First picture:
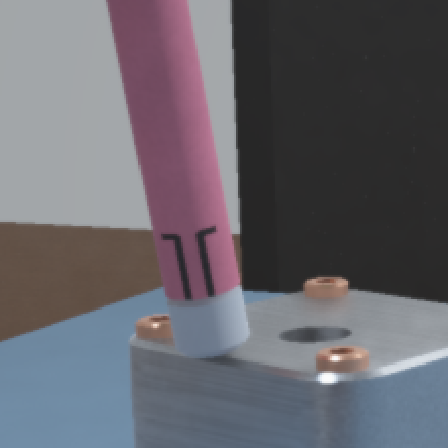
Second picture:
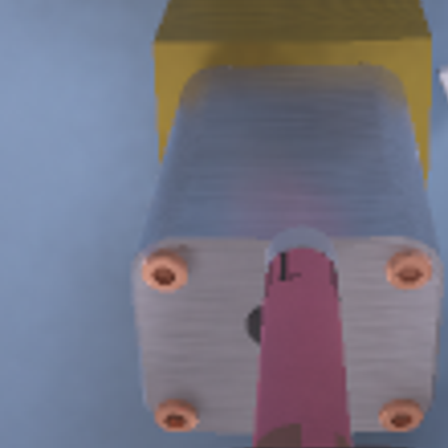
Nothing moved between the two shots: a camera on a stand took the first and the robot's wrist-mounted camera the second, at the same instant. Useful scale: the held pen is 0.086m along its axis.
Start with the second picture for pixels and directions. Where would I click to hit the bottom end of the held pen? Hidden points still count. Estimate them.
(301, 252)

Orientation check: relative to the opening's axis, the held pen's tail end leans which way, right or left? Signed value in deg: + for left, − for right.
0

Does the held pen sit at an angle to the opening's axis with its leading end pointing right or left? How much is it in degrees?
0 deg

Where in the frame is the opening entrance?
(279, 325)

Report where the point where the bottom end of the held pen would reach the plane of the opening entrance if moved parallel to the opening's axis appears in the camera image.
(301, 249)

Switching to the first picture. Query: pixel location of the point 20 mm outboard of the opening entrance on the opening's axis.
(310, 195)

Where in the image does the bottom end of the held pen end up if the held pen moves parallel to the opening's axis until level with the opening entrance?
(214, 352)

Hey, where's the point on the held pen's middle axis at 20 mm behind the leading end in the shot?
(187, 207)

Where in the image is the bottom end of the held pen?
(214, 347)

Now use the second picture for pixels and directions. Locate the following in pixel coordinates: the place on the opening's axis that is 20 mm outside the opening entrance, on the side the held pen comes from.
(275, 409)

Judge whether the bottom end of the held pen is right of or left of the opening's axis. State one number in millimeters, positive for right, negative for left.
3

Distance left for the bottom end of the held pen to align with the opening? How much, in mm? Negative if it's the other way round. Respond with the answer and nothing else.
3

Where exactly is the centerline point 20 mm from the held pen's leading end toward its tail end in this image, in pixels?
(301, 315)

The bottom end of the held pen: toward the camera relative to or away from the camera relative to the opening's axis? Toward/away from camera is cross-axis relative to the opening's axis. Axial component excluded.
Toward

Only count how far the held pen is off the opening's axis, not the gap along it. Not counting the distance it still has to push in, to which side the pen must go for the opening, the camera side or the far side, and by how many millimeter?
To the far side, 15 mm.

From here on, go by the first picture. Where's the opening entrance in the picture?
(315, 334)

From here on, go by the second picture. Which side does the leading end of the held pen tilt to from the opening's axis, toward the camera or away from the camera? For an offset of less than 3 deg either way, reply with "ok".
Away

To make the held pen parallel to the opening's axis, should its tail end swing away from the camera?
Yes
